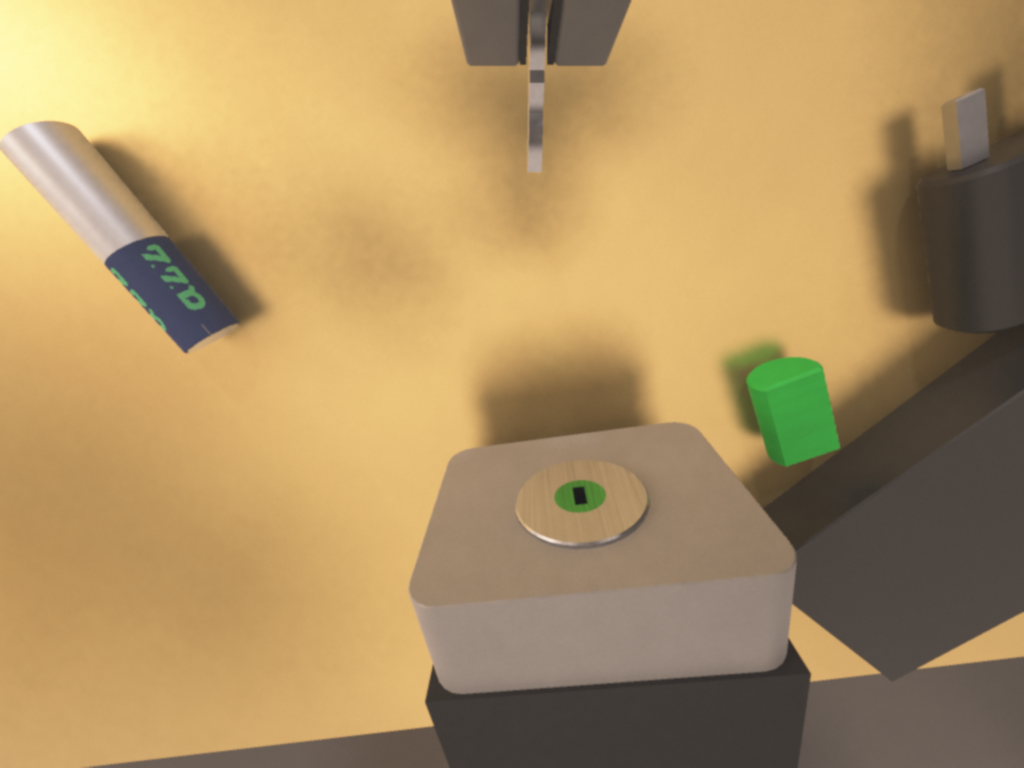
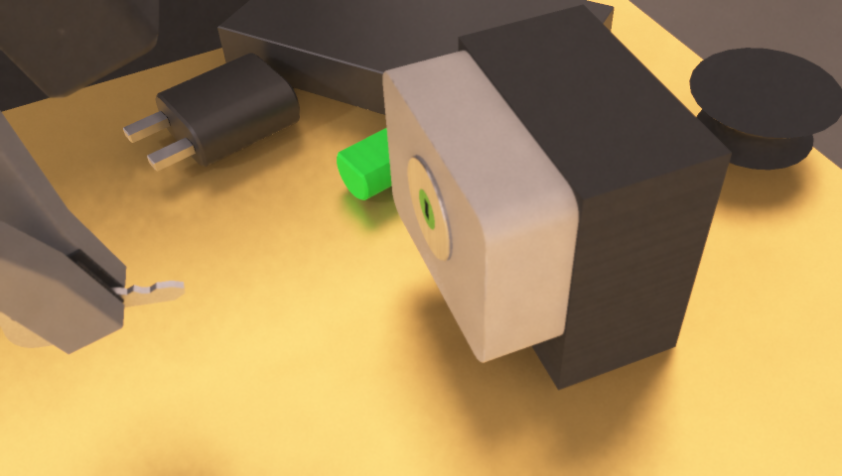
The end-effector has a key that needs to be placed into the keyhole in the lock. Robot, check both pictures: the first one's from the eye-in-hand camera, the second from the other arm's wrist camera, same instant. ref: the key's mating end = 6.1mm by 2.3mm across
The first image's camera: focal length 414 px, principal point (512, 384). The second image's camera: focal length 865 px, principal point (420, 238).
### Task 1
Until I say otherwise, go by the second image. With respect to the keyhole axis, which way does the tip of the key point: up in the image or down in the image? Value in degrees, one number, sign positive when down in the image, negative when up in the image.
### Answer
9.0

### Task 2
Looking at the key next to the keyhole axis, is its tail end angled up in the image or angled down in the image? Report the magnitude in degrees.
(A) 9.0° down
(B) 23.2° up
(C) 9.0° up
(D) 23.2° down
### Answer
C

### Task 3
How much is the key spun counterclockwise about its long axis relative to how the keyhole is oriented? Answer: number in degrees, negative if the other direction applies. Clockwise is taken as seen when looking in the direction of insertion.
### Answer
1.7

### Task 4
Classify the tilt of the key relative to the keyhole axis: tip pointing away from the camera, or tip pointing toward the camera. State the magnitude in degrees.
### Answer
Toward, 4.6°

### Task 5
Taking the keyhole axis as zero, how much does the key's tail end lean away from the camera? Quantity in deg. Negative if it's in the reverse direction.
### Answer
4.6

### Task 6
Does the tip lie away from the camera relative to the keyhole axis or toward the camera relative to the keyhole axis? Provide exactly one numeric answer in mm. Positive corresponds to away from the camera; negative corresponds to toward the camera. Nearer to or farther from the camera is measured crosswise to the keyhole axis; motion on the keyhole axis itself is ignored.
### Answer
0.3
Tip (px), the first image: (534, 172)
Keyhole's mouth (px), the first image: (579, 495)
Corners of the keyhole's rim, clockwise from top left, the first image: (572, 487), (584, 486), (587, 503), (575, 505)
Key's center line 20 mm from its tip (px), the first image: (537, 29)
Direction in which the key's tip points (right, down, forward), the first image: [0.00, 0.91, 0.42]
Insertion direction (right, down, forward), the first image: [0.17, 0.92, 0.36]
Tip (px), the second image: (184, 287)
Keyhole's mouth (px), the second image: (426, 209)
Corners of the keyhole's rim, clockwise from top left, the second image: (424, 197), (428, 204), (429, 221), (425, 214)
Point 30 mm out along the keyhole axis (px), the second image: (325, 240)
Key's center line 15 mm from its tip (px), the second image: (126, 295)
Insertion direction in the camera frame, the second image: [0.93, -0.29, 0.23]
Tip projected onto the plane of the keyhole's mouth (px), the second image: (427, 212)
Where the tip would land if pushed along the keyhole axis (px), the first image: (577, 493)

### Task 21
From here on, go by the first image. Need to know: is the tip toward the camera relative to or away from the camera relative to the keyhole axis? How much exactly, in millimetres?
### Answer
Away, 0.9 mm

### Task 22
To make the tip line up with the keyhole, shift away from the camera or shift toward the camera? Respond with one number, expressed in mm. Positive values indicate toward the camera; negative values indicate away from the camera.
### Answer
0.9

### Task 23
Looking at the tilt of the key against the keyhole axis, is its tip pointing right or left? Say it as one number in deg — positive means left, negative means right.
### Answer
9.7
